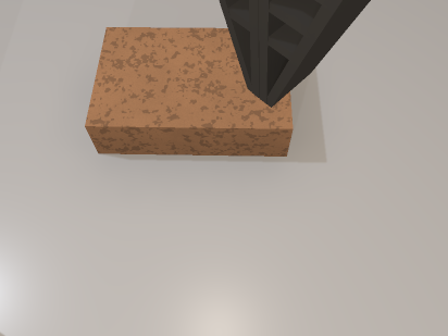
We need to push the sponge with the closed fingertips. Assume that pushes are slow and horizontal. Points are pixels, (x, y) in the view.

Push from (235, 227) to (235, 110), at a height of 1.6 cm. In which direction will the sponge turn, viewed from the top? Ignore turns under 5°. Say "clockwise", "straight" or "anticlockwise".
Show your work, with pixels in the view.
In the view, it goes mostly up.
The center of mass is at (193, 89).
The push's line passes right of the center of mass.
Pushing up, right of the center of mass, turns it counterclockwise.
Answer: anticlockwise
